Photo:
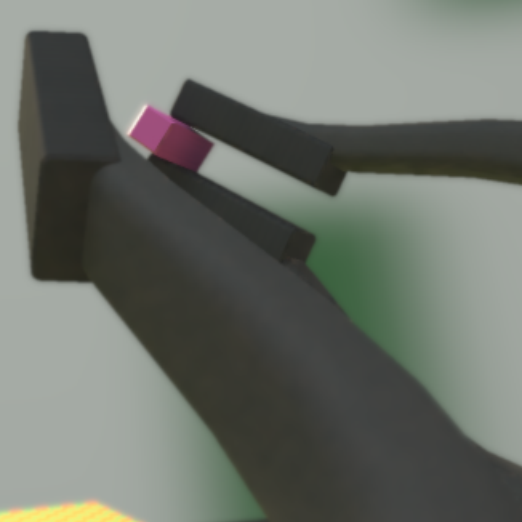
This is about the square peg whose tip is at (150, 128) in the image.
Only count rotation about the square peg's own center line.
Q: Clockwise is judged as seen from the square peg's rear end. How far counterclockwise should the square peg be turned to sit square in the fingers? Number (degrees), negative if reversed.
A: -6.7
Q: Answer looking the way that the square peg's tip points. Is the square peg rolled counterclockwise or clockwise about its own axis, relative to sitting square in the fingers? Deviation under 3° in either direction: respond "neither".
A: counterclockwise
